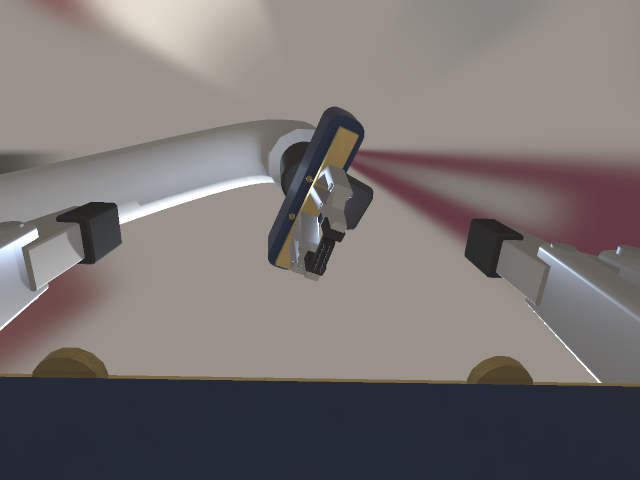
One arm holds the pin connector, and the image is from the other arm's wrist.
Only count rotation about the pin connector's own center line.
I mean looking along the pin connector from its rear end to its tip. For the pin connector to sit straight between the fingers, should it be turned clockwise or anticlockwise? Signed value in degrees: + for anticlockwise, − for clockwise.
5.2
